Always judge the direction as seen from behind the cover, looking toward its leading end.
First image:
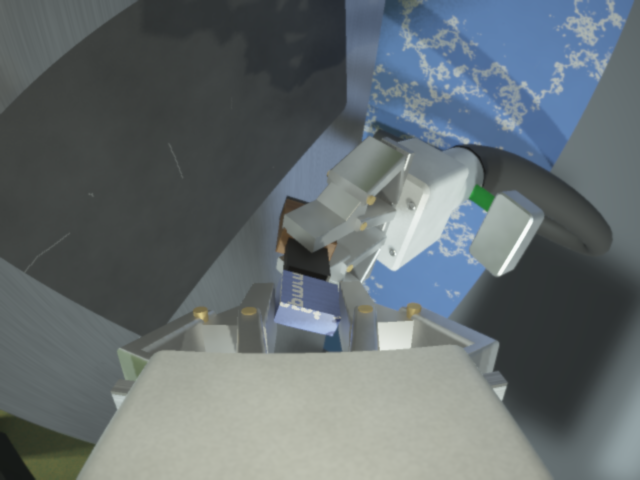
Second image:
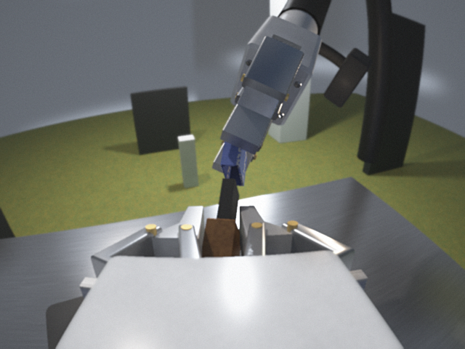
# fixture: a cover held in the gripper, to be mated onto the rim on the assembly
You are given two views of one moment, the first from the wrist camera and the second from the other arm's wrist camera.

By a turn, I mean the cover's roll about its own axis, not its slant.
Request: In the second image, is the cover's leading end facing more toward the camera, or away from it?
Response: Toward

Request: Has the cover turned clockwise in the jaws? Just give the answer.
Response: Yes
